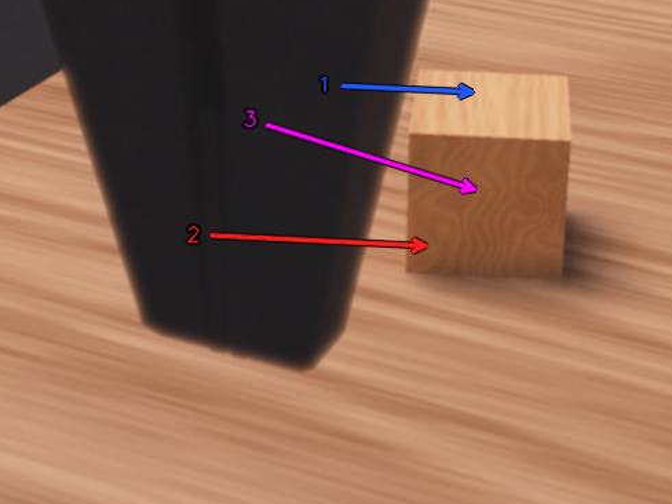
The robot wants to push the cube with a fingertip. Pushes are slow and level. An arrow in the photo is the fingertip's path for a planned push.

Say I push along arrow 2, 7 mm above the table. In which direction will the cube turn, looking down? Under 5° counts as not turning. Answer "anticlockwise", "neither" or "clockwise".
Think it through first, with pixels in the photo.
The push goes from [212, 235] to [425, 245].
In the photo, it goes mostly right.
The center of mass is at [488, 172]. Projected to the push's height, it's at [486, 214].
The push's line passes below the center of mass.
Pushing right, below the center of mass, turns it counterclockwise.
Answer: anticlockwise
